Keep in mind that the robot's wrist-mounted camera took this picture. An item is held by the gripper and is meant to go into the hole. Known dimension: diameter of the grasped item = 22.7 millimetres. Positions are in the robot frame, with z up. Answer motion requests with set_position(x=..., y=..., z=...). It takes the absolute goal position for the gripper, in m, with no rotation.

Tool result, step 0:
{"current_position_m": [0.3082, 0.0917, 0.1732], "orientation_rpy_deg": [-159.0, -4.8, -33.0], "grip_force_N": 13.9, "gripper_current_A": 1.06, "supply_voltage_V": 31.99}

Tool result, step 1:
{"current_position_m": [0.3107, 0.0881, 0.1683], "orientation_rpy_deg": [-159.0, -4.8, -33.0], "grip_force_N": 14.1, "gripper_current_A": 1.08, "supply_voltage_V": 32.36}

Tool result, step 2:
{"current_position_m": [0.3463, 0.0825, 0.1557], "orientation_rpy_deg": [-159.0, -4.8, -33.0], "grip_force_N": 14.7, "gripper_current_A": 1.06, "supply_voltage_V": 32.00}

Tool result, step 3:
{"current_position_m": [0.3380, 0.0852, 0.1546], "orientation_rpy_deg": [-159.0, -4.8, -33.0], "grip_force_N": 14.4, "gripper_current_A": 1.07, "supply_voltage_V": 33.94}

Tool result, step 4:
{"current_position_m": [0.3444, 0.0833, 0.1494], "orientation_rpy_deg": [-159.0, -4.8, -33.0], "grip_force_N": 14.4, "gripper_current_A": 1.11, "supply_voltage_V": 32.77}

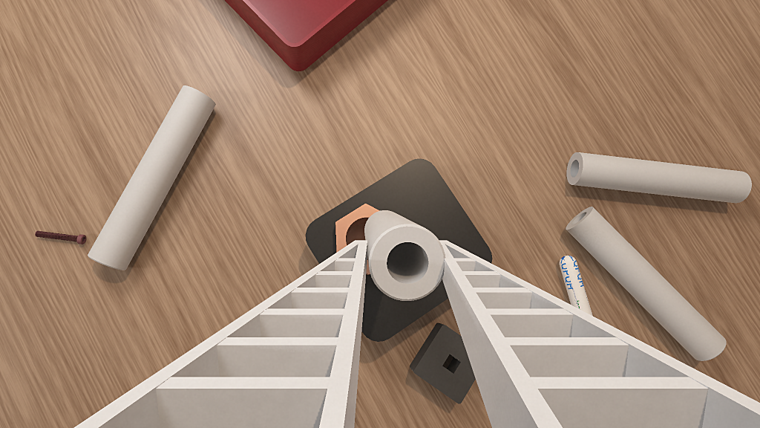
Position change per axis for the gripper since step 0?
[0.0362, -0.0084, -0.0238]
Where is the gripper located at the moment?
[0.3444, 0.0833, 0.1494]
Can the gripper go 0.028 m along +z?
set_position(x=0.3444, y=0.0833, z=0.1774)
